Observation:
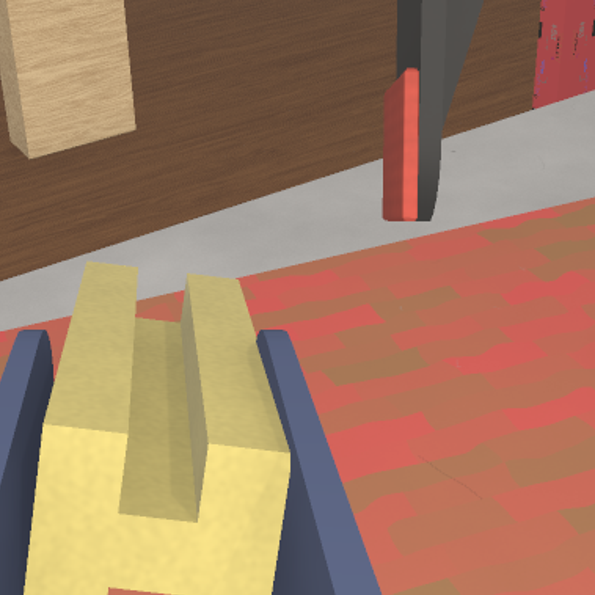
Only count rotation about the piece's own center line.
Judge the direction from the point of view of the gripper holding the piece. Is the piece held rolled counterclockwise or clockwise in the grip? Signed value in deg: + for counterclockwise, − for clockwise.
-7

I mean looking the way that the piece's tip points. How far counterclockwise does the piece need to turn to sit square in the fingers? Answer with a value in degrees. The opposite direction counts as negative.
7
